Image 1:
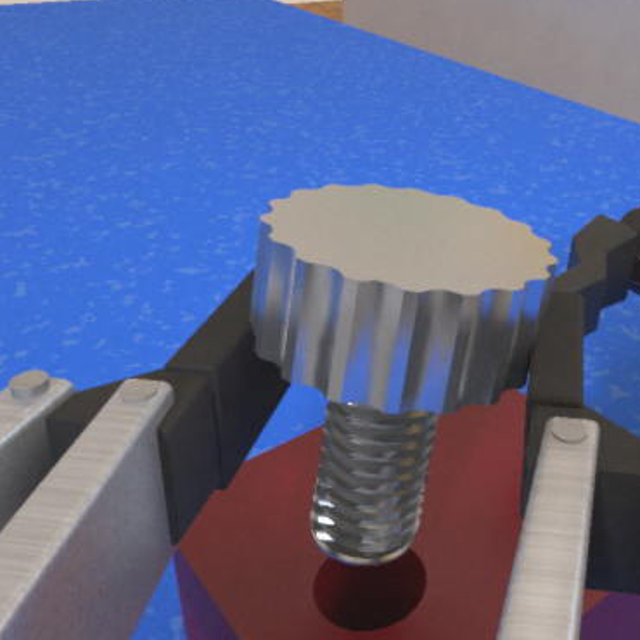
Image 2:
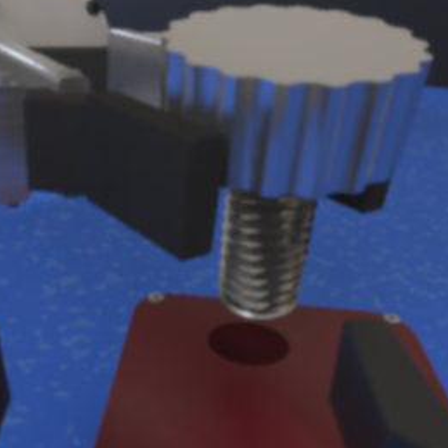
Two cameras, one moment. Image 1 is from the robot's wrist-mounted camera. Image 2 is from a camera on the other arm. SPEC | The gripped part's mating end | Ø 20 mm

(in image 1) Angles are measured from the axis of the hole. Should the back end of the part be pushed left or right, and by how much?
Left, 10°
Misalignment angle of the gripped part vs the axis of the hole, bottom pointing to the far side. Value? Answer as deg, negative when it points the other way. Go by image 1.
-4
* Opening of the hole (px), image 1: (370, 582)
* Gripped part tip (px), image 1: (363, 529)
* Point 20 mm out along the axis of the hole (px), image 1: (367, 500)
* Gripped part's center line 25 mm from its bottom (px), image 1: (383, 411)
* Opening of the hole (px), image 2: (248, 342)
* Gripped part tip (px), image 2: (257, 296)
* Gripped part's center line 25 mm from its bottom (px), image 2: (270, 206)
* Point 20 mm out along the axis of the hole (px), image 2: (258, 272)
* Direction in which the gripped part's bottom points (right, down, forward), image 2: [-0.02, 0.74, 0.67]
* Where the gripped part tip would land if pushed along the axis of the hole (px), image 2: (250, 341)
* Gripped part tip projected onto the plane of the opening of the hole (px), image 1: (365, 582)
